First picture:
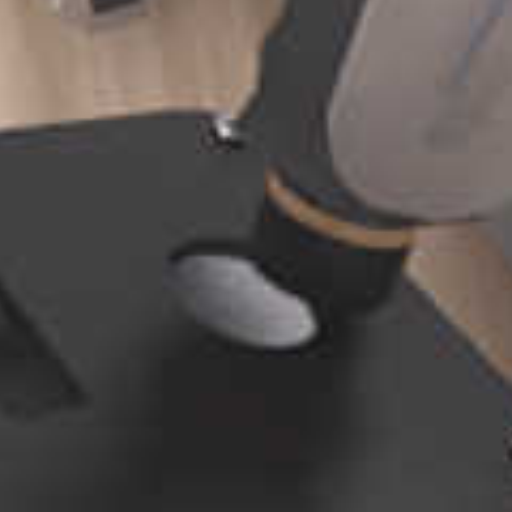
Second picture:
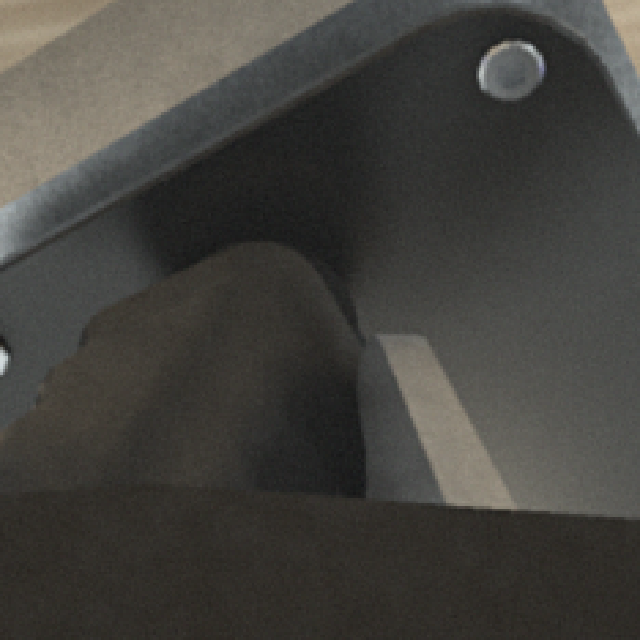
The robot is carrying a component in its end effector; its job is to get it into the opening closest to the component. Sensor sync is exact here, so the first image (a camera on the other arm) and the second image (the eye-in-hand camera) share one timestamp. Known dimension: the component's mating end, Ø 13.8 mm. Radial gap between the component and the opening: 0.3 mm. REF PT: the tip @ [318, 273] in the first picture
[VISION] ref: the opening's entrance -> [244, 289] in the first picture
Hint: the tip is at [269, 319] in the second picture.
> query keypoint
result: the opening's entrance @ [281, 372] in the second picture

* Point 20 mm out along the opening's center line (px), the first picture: [323, 105]
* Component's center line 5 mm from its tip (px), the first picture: [336, 225]
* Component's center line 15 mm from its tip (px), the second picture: [216, 419]
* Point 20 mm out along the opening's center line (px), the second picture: [264, 517]
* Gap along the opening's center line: 2.7 mm
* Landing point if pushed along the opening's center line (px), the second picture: [271, 304]
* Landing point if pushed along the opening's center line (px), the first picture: [307, 296]
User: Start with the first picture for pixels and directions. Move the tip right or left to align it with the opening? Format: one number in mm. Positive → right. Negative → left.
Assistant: -5.3
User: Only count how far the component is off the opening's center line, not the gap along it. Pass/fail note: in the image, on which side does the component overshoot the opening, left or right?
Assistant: Right
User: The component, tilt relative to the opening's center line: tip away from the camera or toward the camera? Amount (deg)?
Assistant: 9° toward
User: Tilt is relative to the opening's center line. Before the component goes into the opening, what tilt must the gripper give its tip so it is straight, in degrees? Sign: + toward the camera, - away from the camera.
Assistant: -9°
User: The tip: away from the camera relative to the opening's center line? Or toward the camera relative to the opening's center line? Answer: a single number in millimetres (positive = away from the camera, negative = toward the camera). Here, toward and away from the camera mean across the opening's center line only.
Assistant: 2.9
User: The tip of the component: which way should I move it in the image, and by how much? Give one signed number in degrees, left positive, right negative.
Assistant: 3°
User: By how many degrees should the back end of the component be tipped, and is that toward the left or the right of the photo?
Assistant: 3°, toward the right.
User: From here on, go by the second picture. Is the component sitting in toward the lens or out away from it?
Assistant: in
